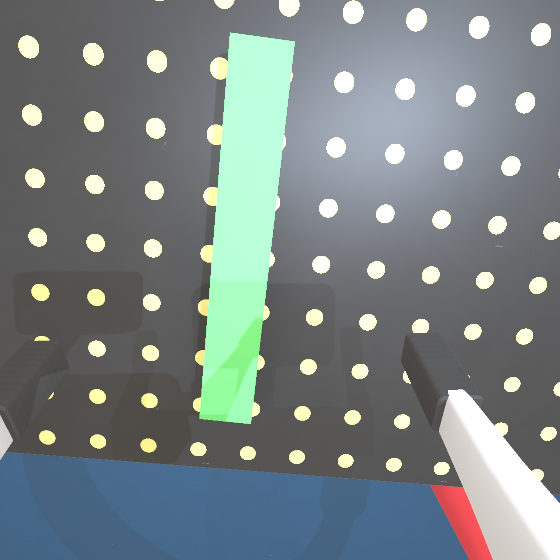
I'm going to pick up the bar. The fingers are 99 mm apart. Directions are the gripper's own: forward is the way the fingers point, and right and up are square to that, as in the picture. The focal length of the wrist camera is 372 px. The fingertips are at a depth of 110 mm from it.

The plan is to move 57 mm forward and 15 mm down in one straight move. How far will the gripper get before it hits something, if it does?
All the way
